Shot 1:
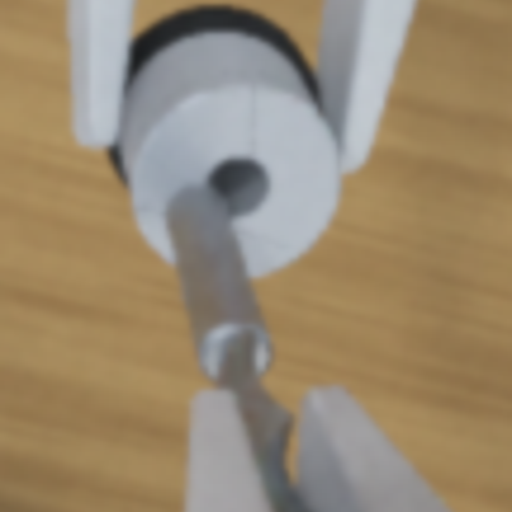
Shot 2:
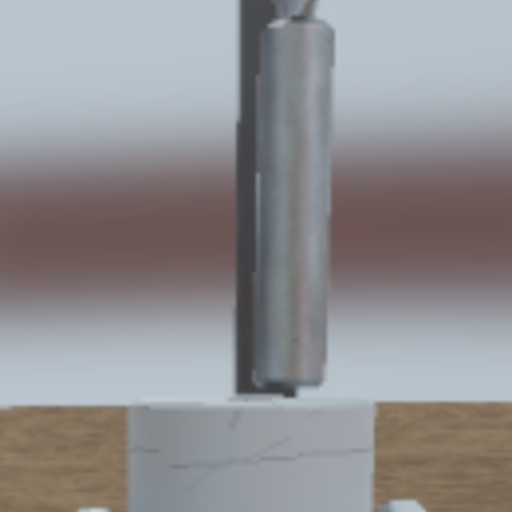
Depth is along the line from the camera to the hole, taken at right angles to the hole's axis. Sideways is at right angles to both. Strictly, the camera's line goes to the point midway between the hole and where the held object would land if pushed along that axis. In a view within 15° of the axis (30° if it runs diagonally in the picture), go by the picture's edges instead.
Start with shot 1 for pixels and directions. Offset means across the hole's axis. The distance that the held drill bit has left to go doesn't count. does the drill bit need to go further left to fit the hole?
no
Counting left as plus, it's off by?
4.5 mm
